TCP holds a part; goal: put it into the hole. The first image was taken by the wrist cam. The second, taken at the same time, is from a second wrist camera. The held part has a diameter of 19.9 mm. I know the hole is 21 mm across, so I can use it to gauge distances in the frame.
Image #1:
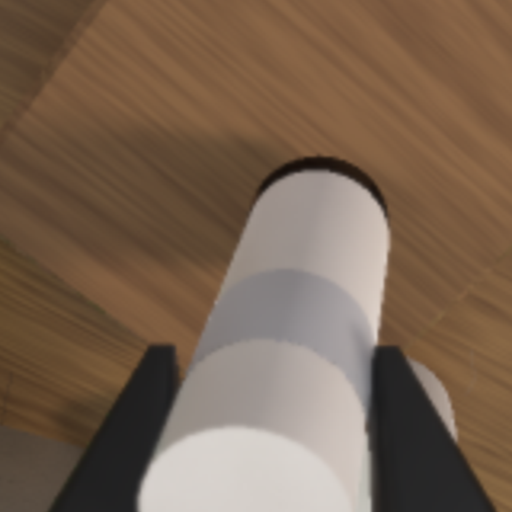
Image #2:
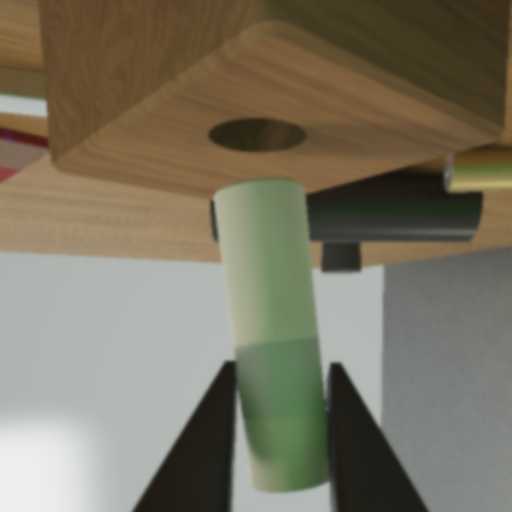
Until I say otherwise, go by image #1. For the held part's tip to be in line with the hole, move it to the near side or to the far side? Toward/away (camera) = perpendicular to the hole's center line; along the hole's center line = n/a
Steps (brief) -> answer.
Image #1: tip at [318, 236], hole at [318, 224]
Image #2: tip at [258, 188], hole at [257, 136]
Let g be the gap along the axis, d the offset away from image #1's camera, and s the offset to the right in image #1
s ≈ 0.1 mm
In image #1 it looks 1.7 mm out along the axis: 0.38 g + 0.92 d = 1.7
In image #2 it looks 10.1 mm out along the axis: 0.95 g - 0.31 d + 0.01 s = 10.1
Solving: g = 9.9 mm, d = -2.2 mm
Answer: Far side
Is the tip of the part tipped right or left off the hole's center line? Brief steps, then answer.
Tip at [318, 236]
50 mm back along its center line: [269, 424]
If it were straight, that would be at [316, 427]
The difference has a component of 46.7 px left
At about 9.63 px/mm, that's 46.7 / 9.63 = 4.8 mm
Its back end leans asin(4.8 / 50) = 6° that way, so its tip points right
Answer: Right
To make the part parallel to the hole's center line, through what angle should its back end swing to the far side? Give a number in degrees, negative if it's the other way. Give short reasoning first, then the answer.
If it were straight, the part would be seen about 23° from end-on
It's seen about 23° from end-on
Its back end leans 23 - 23 = 0°
Answer: 0
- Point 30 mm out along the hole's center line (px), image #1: [317, 316]
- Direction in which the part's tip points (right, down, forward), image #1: [0.12, -0.55, 0.83]
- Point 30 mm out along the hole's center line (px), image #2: [260, 281]
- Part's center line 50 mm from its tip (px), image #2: [284, 412]
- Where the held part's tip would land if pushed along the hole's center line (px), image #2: [257, 140]
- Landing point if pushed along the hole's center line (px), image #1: [318, 210]
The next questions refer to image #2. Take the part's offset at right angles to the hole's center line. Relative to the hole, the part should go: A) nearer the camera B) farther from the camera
A
